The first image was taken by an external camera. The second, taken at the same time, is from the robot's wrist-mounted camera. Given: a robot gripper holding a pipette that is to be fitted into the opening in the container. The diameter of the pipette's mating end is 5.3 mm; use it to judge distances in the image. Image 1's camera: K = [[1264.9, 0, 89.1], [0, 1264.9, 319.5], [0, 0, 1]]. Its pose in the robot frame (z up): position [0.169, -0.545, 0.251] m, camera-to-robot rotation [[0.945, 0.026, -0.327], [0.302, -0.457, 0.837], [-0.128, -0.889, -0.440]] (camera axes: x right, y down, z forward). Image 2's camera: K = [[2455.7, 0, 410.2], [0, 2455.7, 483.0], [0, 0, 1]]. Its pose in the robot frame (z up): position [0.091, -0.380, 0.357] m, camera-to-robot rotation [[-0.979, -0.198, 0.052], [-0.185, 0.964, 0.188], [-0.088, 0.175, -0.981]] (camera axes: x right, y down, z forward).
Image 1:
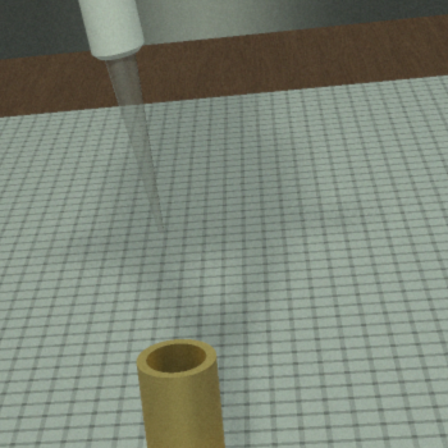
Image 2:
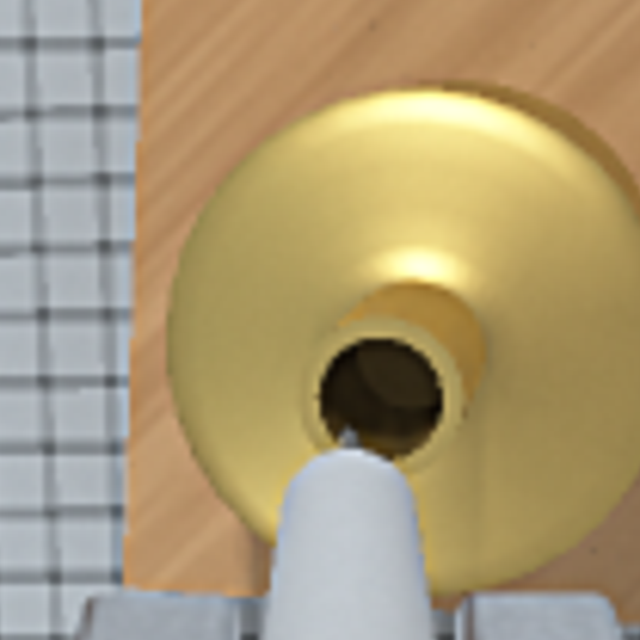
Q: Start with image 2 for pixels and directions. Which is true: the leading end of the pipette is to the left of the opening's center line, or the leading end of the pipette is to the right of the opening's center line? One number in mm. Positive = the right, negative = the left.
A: 0.0
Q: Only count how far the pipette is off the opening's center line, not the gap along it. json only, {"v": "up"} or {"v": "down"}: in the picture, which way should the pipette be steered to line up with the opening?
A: {"v": "down"}
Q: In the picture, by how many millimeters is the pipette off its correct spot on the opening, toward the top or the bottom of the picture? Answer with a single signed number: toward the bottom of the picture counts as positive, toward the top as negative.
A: -0.8 mm
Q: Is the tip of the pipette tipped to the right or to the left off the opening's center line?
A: Left
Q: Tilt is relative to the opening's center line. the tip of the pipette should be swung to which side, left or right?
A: right
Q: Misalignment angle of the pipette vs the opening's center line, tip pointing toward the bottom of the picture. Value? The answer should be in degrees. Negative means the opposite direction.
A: 0
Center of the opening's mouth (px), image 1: (176, 357)
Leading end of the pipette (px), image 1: (161, 232)
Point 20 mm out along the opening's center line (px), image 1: (165, 260)
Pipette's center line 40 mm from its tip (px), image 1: (109, 12)
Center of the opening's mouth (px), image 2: (380, 399)
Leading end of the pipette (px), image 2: (348, 435)
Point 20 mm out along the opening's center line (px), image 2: (356, 433)
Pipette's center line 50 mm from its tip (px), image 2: (348, 567)
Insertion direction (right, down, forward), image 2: [0.09, -0.17, 0.98]
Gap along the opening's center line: 25.9 mm
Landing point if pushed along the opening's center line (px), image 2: (380, 390)
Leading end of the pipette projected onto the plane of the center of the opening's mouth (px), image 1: (175, 359)
